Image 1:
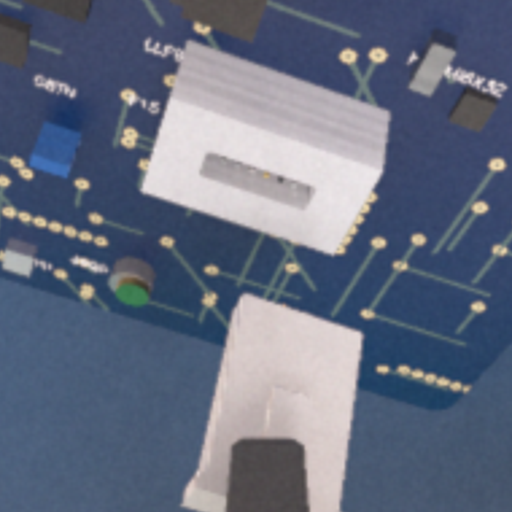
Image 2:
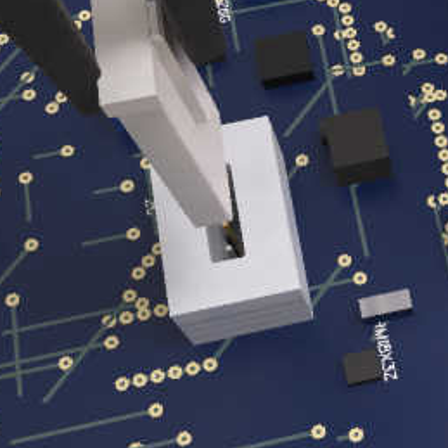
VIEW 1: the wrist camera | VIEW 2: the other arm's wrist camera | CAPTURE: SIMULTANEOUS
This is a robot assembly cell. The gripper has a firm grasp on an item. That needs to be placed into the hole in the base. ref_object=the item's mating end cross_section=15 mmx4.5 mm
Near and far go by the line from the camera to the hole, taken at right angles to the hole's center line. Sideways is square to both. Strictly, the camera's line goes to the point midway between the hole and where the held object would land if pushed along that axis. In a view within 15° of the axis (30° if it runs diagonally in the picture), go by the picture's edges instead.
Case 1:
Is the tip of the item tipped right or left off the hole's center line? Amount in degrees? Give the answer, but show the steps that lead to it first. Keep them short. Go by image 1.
Tip at (298, 321)
10 mm back along its center line: (285, 392)
If it were straight, that would be at (286, 391)
The difference has a component of 0.5 px left
At about 8.87 px/mm, that's 0.5 / 8.87 = 0.1 mm
Its rear end leans asin(0.1 / 10) = 1° that way, so its tip points right
=> right, 1 degree
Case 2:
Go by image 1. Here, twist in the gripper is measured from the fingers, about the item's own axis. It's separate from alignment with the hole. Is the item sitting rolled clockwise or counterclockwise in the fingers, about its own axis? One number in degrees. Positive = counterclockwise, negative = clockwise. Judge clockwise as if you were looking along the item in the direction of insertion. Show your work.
Across its tip, its midline runs from (238, 301) to (356, 341)
Square in the fingers, that would run from (235, 313) to (361, 330)
So it's rolled about 19° clockwise
=> -19
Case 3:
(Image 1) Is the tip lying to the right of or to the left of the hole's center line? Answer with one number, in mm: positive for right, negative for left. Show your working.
Tip at (298, 321), hole at (257, 181)
Gap along the axis ≈ 23.1 mm
Pushed straight in, it lands at (321, 183)
Its miss has a component of 63.0 px right
Scale that way ≈ 7.59 px/mm
Offset = 63.0 / 7.59 = 8.3 mm
=> 8.3
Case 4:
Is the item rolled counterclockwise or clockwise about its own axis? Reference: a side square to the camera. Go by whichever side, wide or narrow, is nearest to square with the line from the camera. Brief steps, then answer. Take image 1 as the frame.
Across its tip, its midline runs from (238, 301) to (356, 341)
Square to the camera, that would run from (235, 310) to (360, 332)
So it's rolled about 15° clockwise
=> clockwise
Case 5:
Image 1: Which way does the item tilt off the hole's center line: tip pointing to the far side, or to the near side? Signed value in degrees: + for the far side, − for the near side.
-2
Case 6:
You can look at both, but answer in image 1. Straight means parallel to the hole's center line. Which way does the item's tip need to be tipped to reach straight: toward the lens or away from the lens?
Away from the lens, by 2°.
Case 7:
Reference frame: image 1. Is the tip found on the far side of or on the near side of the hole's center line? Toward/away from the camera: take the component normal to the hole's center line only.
near side
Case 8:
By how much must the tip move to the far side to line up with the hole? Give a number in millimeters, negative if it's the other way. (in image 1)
2.0
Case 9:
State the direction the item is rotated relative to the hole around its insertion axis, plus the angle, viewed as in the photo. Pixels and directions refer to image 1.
clockwise, 2°
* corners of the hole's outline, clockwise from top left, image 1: (207, 150), (317, 188), (305, 211), (197, 175)
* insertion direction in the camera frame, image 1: [0.15, -0.81, 0.57]
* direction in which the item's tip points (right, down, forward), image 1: [0.16, -0.82, 0.55]
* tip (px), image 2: (207, 169)
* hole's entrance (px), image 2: (220, 212)
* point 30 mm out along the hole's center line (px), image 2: (150, 84)
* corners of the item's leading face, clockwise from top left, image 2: (181, 118), (219, 111), (234, 222), (194, 229)
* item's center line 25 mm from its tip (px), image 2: (124, 29)
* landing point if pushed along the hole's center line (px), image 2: (253, 255)
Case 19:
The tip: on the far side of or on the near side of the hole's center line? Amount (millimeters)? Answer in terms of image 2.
near side, 8.5 mm
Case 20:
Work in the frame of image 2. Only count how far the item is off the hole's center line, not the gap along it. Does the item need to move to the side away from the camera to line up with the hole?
Yes
